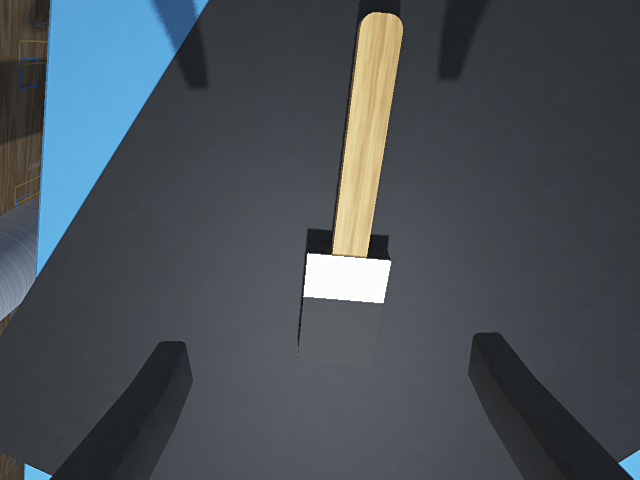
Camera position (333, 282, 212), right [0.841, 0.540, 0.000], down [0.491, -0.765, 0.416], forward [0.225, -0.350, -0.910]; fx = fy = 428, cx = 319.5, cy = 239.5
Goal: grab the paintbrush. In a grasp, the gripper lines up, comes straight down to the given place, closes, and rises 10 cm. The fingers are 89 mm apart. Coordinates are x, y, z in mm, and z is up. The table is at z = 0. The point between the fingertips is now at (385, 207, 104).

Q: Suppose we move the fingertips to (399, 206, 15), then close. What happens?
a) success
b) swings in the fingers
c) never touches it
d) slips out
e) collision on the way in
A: c
